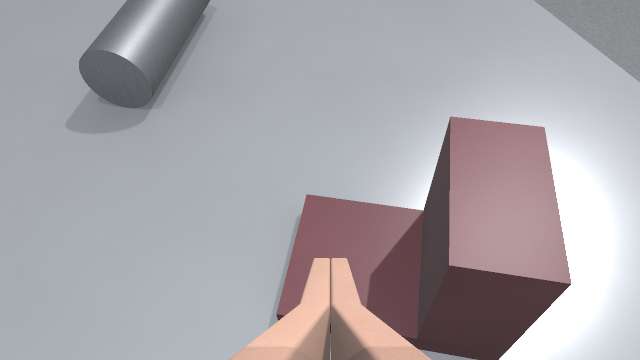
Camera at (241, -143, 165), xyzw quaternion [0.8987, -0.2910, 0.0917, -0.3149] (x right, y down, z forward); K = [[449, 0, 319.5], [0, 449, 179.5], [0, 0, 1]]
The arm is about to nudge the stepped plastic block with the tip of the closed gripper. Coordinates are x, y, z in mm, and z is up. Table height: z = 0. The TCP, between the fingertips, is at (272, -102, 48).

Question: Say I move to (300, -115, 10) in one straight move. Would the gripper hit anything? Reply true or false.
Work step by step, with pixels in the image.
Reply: Path of the gripper's tip: (330, 298) to (417, 325)
Height above the table: 48 mm to 10 mm
After 39 mm, a finger hits the stepped plastic block at (429, 309).
Answer: true

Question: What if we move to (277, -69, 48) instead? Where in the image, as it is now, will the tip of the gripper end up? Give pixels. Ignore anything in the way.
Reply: (281, 209)

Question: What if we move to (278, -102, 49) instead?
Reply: (349, 282)
